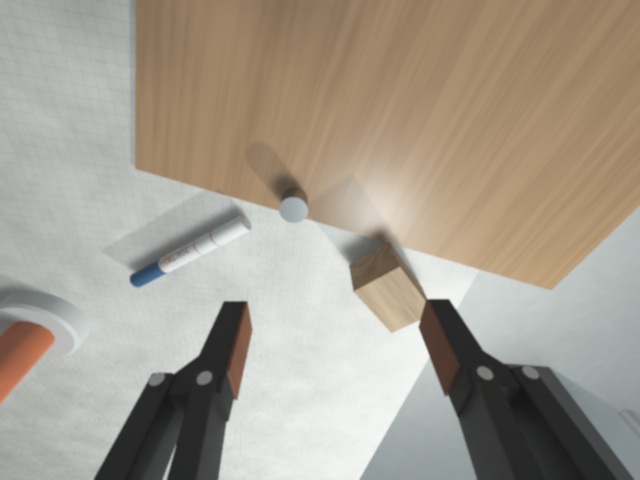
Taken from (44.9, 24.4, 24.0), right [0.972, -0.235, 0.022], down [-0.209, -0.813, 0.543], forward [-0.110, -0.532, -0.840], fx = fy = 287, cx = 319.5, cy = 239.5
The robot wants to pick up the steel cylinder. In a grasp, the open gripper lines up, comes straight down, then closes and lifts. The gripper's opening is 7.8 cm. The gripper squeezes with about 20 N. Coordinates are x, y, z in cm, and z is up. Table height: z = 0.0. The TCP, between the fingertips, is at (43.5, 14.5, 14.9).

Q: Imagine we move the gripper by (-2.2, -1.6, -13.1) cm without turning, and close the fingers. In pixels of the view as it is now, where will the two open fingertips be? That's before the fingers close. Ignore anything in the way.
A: (260, 218) and (349, 217)

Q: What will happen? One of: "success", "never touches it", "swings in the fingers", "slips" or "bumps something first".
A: success

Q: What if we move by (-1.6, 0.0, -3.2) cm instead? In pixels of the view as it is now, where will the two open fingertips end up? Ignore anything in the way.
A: (234, 277) and (375, 275)

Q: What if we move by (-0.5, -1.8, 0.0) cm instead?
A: (253, 342) and (412, 339)
